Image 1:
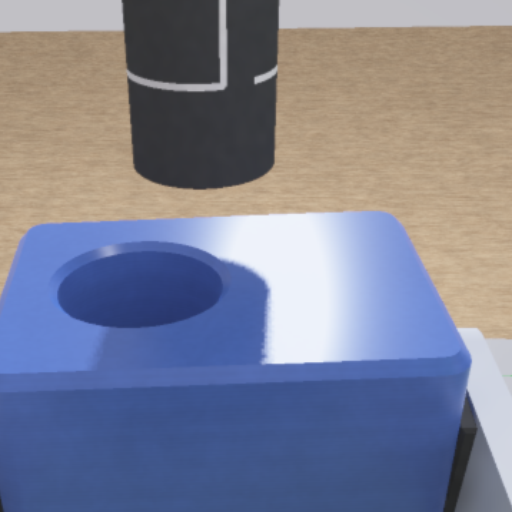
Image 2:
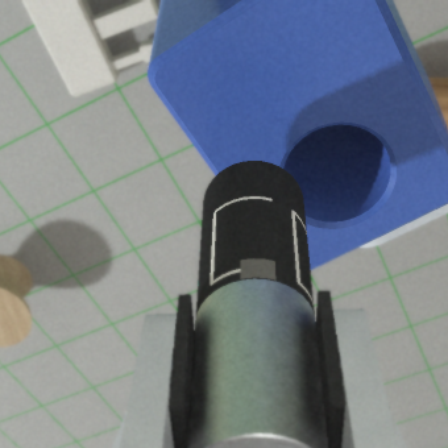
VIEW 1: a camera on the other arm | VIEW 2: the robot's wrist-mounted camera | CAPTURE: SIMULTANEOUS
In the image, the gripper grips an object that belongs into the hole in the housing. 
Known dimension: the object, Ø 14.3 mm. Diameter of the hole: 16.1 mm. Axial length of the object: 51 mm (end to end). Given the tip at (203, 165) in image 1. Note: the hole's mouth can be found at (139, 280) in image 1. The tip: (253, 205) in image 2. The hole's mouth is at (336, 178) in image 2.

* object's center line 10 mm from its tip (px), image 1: (201, 62)
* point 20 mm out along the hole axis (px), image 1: (122, 65)
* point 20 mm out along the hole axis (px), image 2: (350, 258)
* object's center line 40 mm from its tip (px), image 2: (256, 410)
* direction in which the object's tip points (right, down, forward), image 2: [0.00, -0.72, 0.69]
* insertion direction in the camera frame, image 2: [0.00, -0.72, 0.69]
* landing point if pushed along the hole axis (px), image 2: (252, 178)
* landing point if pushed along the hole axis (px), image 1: (205, 231)
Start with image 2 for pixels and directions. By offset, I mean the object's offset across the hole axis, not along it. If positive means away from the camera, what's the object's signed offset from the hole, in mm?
-1.8 mm
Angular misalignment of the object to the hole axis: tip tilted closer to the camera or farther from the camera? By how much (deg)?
farther, 0.2 degrees
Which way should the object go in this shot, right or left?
It should go right.
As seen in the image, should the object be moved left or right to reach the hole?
Right
